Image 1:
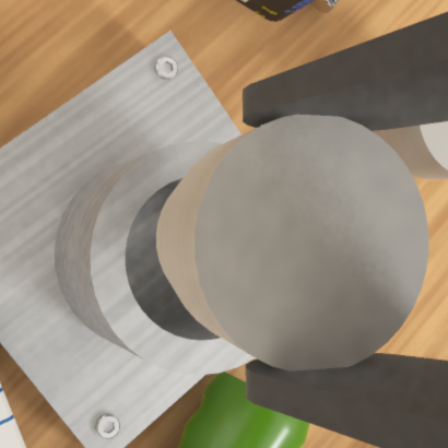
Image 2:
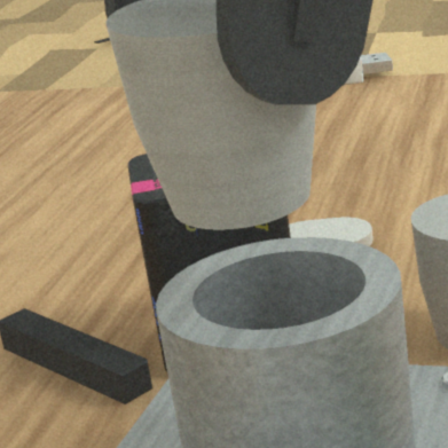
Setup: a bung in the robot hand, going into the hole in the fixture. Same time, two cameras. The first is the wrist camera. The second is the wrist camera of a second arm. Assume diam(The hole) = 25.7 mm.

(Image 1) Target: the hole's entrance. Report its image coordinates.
[205, 257]

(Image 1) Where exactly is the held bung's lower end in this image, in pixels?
[225, 238]

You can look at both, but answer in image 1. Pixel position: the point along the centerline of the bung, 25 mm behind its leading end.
[305, 242]

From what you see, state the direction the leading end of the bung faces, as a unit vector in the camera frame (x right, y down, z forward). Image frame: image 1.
[-0.33, 0.02, 0.94]

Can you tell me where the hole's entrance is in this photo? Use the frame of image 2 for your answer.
[279, 287]

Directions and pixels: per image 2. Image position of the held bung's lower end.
[242, 199]

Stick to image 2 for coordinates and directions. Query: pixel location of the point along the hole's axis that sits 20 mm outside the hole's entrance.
[262, 161]

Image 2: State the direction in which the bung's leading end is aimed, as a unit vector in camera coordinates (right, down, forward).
[0.09, 0.89, 0.44]

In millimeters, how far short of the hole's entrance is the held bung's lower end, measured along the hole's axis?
14 mm

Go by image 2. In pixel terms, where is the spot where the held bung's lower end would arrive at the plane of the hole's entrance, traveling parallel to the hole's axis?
[255, 287]

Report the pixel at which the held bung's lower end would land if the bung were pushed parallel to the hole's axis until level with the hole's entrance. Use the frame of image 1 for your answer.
[190, 238]

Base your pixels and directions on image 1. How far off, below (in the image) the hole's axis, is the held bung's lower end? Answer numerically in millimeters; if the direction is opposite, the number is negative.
-3

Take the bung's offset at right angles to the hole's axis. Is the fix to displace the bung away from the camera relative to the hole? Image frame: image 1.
Yes

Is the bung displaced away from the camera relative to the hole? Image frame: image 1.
No

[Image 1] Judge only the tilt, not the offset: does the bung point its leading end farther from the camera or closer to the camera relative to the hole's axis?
Farther

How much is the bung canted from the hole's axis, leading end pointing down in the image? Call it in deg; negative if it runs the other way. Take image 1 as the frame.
-1
